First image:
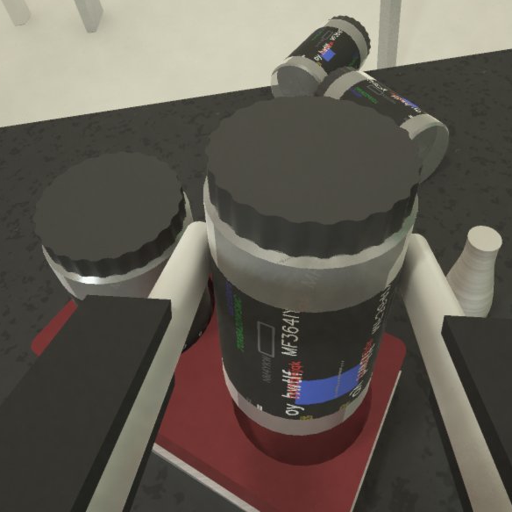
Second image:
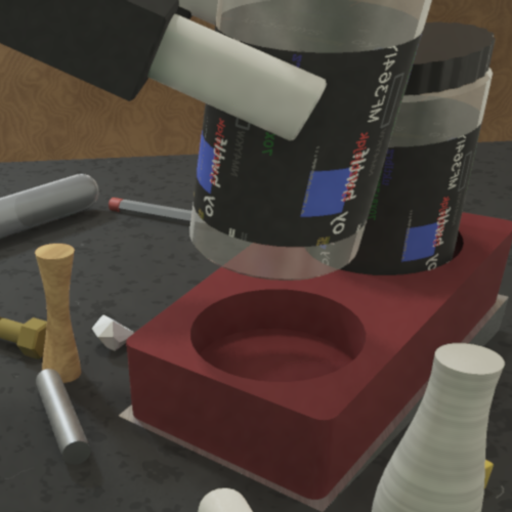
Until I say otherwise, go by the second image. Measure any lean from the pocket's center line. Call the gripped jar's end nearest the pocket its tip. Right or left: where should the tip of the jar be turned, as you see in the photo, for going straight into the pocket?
right
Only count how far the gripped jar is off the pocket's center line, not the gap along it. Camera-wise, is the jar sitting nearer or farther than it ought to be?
farther
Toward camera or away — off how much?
3 mm away from the camera.
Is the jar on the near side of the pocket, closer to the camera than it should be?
No
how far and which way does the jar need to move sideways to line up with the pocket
4 mm right
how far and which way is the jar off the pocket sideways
4 mm left
